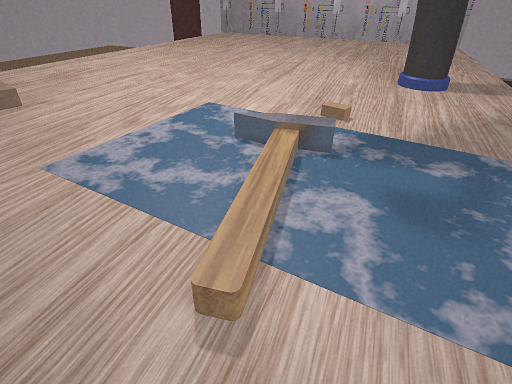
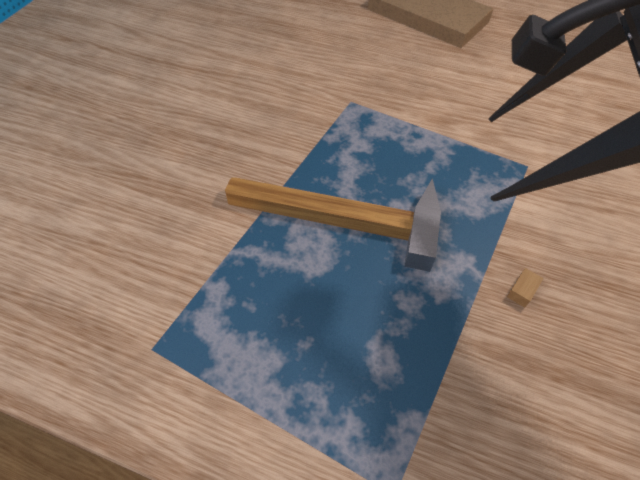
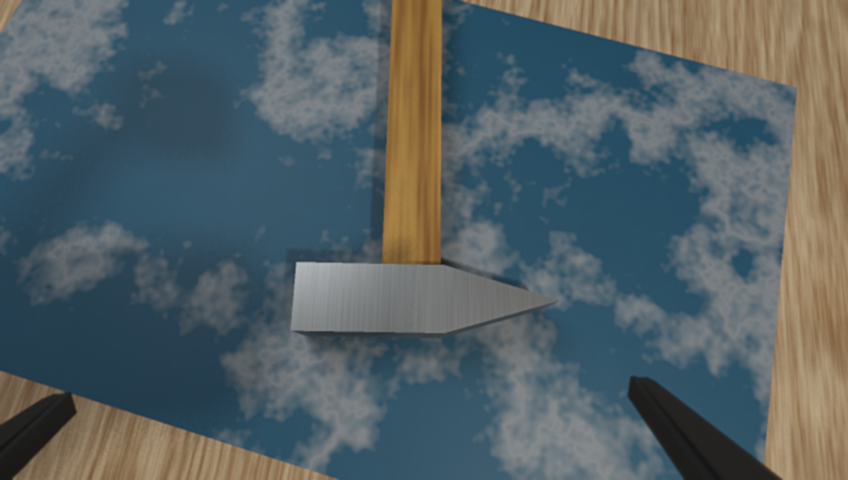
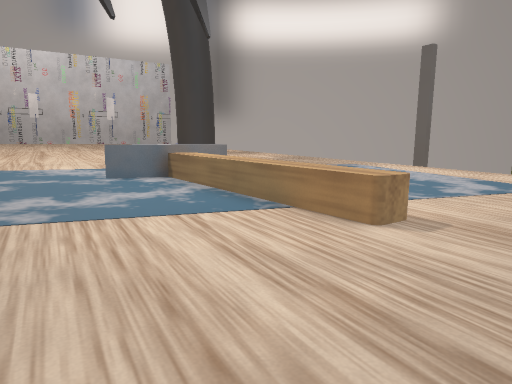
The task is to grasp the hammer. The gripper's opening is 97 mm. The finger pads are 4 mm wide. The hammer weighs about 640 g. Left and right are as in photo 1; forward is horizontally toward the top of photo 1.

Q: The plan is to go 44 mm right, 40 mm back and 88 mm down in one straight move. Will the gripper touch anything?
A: No.
